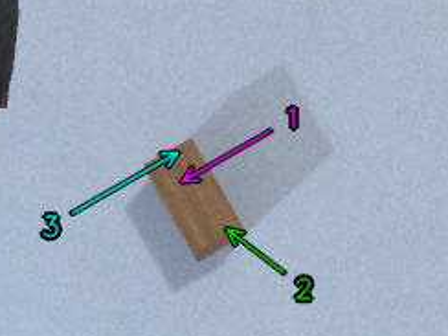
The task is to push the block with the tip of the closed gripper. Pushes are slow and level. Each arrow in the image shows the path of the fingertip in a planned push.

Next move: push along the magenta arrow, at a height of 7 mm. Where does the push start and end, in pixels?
From [270, 130] to [182, 181]

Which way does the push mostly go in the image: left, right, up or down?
left

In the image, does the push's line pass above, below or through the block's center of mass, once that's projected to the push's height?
Above it

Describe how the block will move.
It slides, and turns counterclockwise by about 35° (seen from above).
